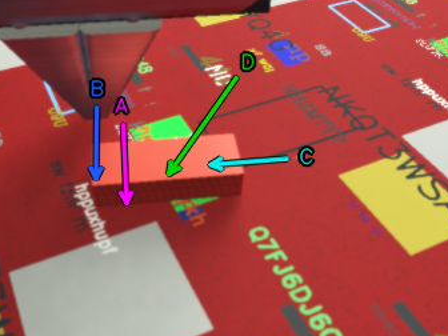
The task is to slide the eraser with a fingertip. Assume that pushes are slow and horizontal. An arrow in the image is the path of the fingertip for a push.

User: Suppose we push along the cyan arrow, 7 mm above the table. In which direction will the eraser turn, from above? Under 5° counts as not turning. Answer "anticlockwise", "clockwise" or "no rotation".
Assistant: no rotation
